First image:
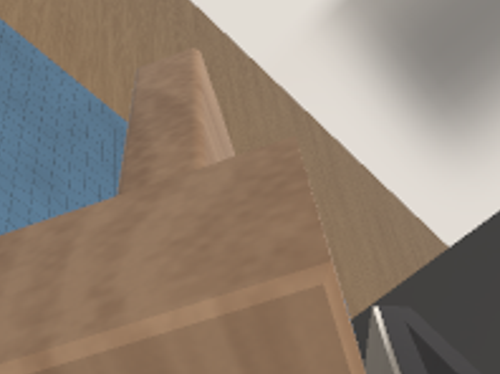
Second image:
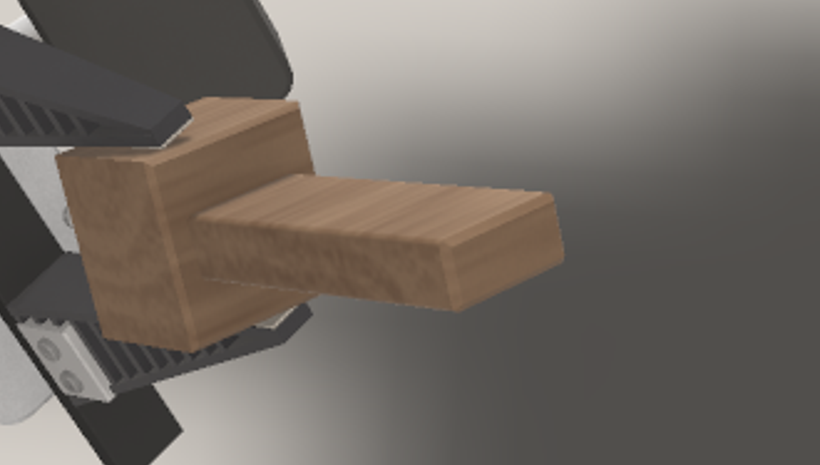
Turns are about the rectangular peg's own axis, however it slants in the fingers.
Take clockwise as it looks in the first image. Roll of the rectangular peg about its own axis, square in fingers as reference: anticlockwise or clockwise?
anticlockwise
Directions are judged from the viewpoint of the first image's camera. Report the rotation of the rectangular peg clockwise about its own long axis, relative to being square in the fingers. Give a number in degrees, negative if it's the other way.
-19.6
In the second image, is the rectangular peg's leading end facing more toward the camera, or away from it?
toward
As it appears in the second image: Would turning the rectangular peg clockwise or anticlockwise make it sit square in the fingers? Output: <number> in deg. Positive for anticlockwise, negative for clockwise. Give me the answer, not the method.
19.6
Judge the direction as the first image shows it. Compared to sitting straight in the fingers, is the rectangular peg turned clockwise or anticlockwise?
anticlockwise
